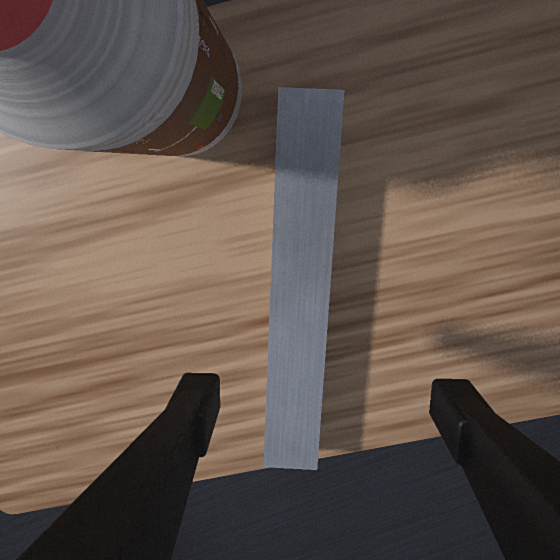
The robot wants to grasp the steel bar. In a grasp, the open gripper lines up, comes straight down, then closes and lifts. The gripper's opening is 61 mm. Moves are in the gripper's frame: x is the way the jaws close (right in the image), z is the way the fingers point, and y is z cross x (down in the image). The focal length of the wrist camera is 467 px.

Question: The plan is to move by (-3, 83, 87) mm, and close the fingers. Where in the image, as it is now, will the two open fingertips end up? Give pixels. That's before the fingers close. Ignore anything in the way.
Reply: (243, 458) and (361, 461)

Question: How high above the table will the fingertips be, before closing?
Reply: 10 mm

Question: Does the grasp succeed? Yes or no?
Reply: No

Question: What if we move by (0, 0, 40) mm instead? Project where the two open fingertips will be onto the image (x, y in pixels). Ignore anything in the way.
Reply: (236, 341) and (399, 344)

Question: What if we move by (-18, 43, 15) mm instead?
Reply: (177, 483) and (353, 489)

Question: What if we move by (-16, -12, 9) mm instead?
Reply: (172, 342) and (373, 347)

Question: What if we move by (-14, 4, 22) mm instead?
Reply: (190, 370) and (370, 374)

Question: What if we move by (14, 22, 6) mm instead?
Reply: (269, 447) and (463, 452)

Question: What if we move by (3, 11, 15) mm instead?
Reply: (236, 399) and (423, 404)

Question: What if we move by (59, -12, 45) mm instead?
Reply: (393, 310) and (558, 313)
